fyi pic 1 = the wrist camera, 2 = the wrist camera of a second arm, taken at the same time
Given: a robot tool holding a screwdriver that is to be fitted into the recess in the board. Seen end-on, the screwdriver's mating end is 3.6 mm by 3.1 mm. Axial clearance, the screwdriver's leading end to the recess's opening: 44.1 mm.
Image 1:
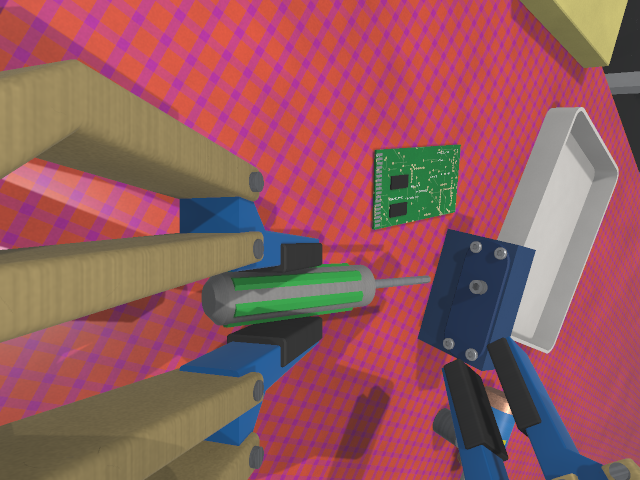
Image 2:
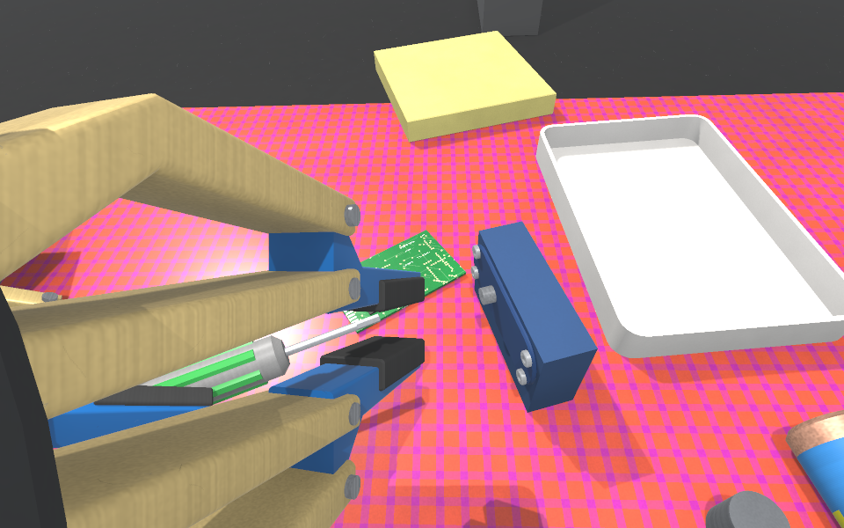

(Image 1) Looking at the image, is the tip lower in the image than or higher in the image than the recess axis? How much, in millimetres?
0.7 mm higher

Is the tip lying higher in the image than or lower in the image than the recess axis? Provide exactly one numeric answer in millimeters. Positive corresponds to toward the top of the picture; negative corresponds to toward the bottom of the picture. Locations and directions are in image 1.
0.7

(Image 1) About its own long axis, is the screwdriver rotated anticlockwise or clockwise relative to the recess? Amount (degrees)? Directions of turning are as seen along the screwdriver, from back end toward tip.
Unclear from this view: somewhere between 8° clockwise and 29° anticlockwise. A closer look or another angle would help.

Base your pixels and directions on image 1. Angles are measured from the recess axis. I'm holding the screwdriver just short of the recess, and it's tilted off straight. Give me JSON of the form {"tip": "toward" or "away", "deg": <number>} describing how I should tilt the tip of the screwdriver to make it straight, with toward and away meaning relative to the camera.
{"tip": "away", "deg": 2}

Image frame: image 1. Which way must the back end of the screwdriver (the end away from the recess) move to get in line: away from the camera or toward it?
Toward it

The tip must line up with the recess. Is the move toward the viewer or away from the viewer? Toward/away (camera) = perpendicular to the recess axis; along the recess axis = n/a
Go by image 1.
Away

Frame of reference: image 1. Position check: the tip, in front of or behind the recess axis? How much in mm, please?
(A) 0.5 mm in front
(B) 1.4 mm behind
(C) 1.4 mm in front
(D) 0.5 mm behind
C

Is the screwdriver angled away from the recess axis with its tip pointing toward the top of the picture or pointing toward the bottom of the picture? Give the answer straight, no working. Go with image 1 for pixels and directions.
Up

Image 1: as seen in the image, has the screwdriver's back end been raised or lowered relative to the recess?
it's been lowered.

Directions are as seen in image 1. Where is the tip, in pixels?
(428, 279)

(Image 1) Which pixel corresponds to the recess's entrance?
(475, 286)

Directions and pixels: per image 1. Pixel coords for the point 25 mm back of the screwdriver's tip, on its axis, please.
(390, 282)

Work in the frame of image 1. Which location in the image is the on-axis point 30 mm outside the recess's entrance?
(443, 282)

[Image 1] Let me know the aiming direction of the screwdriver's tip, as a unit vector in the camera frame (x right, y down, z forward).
[0.79, 0.00, 0.62]

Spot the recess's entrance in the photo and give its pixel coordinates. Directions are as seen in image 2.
(481, 296)

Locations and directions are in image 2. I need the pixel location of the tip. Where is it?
(379, 317)

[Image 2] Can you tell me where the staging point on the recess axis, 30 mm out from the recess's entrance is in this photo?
(413, 313)

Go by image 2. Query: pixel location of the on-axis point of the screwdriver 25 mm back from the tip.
(320, 339)

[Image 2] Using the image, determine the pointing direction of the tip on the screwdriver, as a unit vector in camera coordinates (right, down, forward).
[0.92, -0.32, 0.22]

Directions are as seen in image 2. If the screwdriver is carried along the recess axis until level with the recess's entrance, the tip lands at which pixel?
(480, 293)

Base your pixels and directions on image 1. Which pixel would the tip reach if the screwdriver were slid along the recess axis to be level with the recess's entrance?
(478, 285)

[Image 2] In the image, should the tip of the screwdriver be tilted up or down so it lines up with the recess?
down

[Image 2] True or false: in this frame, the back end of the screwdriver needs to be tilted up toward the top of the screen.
True
